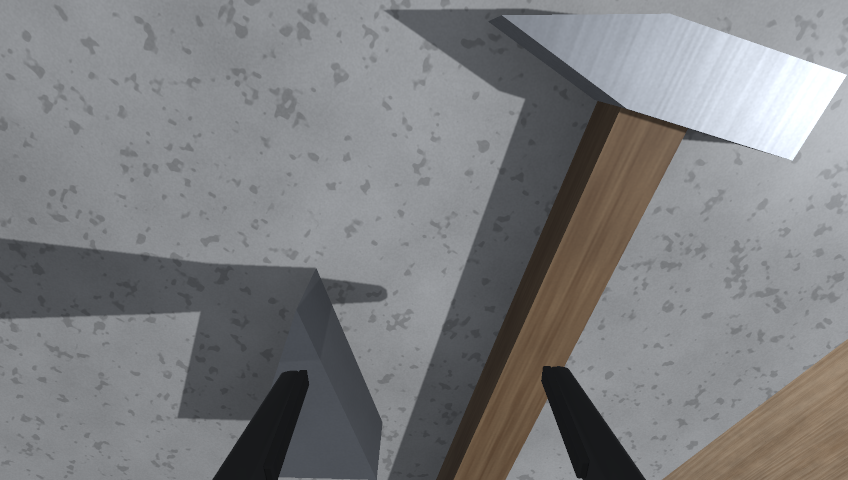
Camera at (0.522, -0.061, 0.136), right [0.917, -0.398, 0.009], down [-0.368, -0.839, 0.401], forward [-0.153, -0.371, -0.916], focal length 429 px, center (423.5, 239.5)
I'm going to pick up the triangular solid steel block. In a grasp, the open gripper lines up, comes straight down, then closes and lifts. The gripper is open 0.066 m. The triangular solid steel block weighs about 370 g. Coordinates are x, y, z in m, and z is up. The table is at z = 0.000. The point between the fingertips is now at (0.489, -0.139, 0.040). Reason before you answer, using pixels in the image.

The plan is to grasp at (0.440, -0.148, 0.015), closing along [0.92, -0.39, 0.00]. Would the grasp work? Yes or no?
Open fingertips: (218, 391) and (401, 388)
Their height above the table: 0.015 m
Way in: clear.
The fingers overlap it by 0.012 m from their tips.
Width at the pads: 0.029 m
Once gripped, the pads press on it about 20° from head-on.
Weight: about 370 g
Center of mass: (314, 400), 0.006 m horizontally from the middle of where it's gripped
The pads can hold that.
Answer: Yes
